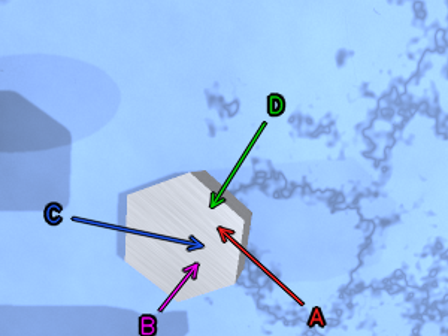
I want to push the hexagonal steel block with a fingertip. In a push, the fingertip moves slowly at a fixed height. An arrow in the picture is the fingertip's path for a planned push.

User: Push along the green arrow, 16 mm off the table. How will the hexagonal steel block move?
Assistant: It slides along with almost no turn.

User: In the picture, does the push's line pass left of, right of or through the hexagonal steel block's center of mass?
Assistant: Through it

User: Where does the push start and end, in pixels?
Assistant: From (264, 123) to (211, 206)
